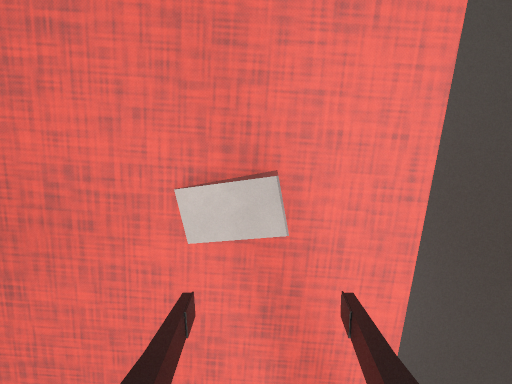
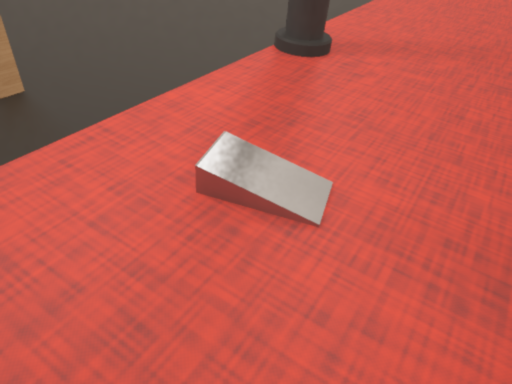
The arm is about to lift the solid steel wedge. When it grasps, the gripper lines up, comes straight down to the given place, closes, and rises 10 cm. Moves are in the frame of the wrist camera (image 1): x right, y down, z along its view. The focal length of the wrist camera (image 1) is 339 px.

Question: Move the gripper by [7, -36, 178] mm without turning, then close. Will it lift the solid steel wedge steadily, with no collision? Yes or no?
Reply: No
